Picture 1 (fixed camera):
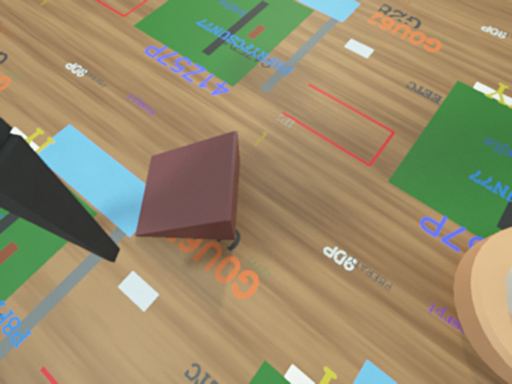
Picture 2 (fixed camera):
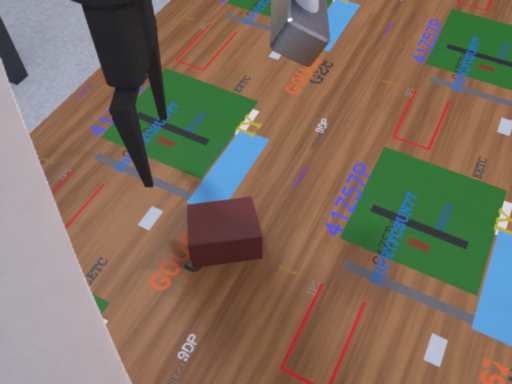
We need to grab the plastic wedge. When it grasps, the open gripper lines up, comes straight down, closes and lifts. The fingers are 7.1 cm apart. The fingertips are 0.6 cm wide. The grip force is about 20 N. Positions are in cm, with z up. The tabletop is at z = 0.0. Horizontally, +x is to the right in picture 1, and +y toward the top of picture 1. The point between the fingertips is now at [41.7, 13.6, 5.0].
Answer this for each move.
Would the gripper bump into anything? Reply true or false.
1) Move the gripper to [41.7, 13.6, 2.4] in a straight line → false
